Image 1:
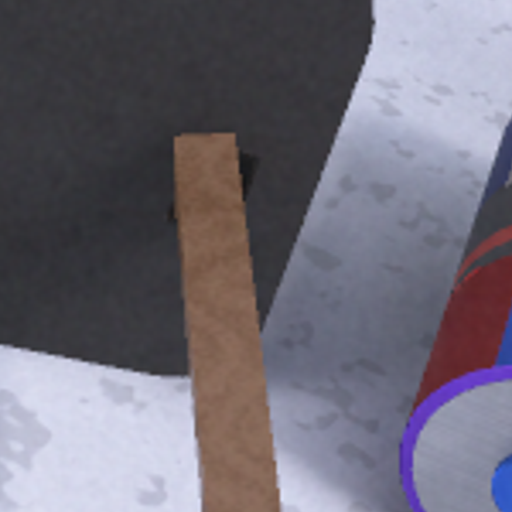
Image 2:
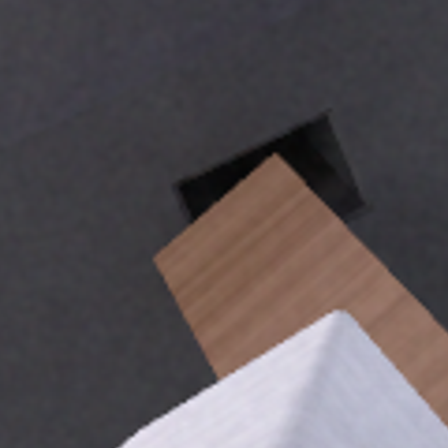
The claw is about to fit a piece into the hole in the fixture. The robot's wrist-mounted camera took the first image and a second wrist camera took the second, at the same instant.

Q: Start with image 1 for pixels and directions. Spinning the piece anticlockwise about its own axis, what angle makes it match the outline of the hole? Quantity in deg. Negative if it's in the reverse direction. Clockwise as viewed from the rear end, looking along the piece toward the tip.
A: -16
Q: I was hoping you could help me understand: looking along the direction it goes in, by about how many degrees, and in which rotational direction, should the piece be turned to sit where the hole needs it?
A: 16° clockwise
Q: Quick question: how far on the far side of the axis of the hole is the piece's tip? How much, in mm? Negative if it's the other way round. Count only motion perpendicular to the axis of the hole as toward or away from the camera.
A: -2.5
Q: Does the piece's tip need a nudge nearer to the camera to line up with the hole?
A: No
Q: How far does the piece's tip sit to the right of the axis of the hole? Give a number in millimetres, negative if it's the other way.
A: -0.7
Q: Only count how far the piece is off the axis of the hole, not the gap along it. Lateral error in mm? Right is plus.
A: -0.7 mm
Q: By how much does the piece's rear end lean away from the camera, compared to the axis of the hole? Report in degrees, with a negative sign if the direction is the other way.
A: 1
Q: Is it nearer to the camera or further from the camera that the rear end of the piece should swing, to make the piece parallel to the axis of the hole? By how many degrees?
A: 1° nearer
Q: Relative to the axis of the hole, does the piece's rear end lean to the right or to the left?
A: Right
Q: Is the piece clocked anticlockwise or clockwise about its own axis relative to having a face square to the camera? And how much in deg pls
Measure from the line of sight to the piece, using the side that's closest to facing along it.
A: 4° clockwise
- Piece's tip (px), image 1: (204, 170)
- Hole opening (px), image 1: (212, 189)
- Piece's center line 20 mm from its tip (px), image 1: (221, 333)
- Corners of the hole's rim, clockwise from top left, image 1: (193, 145), (256, 159), (230, 232), (169, 219)
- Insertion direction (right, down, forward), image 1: [0.00, -0.61, 0.79]
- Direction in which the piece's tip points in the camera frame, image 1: [-0.09, -0.63, 0.77]
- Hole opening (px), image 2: (274, 197)
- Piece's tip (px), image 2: (245, 240)
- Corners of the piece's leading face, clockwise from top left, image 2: (152, 257), (274, 152), (336, 224), (216, 329)
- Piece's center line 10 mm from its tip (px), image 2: (279, 287)
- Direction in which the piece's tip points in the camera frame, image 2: [-0.26, -0.10, 0.96]
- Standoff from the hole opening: 0.5 mm
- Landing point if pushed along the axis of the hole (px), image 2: (243, 238)
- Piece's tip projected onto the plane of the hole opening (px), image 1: (204, 166)
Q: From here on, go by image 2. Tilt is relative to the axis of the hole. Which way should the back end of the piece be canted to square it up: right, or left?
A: It should be canted right.
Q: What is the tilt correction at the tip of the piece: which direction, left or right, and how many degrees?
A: Left, 2°
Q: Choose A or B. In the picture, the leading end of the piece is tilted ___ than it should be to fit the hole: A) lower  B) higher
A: A
